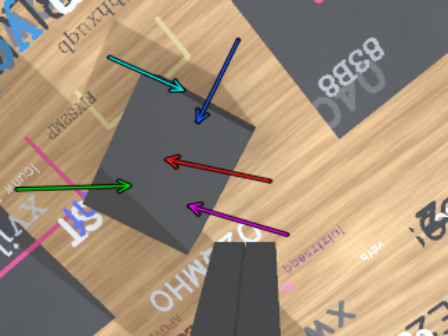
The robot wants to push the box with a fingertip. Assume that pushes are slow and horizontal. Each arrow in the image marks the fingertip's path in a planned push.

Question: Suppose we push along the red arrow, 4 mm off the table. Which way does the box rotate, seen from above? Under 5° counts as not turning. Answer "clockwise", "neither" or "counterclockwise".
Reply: neither
